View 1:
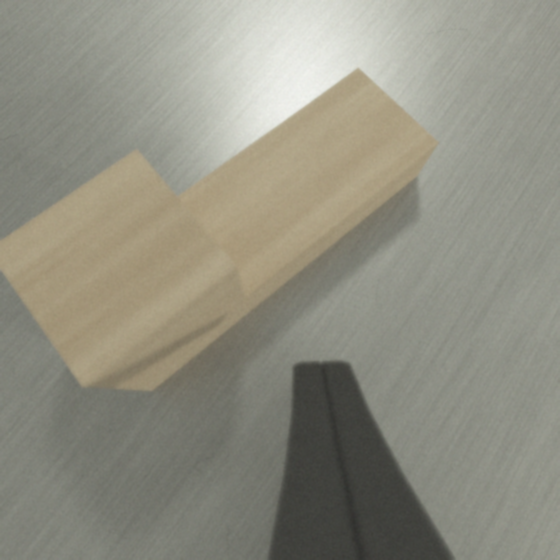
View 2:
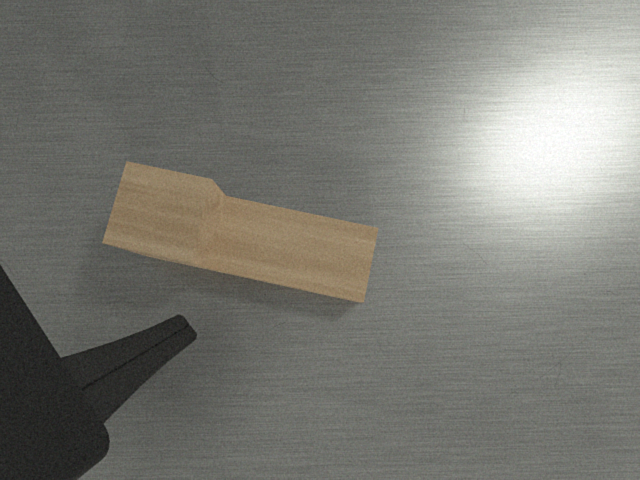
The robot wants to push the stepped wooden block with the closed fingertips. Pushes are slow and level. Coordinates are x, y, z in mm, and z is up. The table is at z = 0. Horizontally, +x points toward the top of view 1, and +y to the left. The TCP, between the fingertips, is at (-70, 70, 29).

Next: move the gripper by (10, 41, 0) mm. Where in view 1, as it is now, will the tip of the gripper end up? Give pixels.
(129, 321)

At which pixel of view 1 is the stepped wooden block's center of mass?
(225, 237)

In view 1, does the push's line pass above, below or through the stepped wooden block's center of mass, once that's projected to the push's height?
Below it

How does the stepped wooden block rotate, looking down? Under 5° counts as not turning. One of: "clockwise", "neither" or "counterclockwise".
clockwise
